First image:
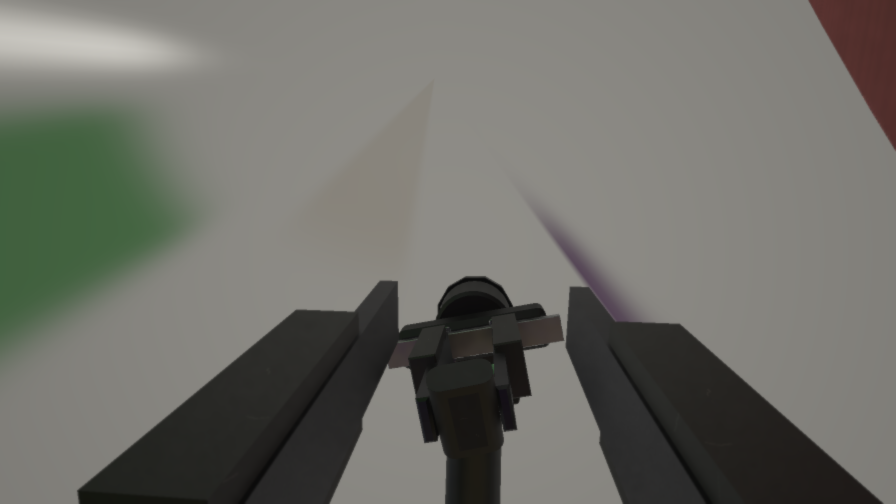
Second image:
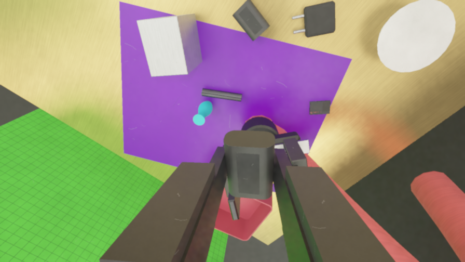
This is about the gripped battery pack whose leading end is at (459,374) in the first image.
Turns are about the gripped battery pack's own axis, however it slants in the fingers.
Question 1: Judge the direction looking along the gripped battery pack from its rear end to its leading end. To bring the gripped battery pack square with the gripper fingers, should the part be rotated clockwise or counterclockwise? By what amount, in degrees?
counterclockwise, 6 degrees

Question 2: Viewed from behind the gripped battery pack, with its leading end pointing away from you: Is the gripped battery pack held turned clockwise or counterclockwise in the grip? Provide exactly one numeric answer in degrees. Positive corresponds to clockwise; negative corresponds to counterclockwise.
+6

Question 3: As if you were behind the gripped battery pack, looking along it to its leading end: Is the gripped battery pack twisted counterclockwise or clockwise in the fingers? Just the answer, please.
clockwise

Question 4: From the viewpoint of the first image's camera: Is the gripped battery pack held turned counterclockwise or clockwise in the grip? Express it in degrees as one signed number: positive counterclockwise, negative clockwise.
+6

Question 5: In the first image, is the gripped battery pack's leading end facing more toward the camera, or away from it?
toward
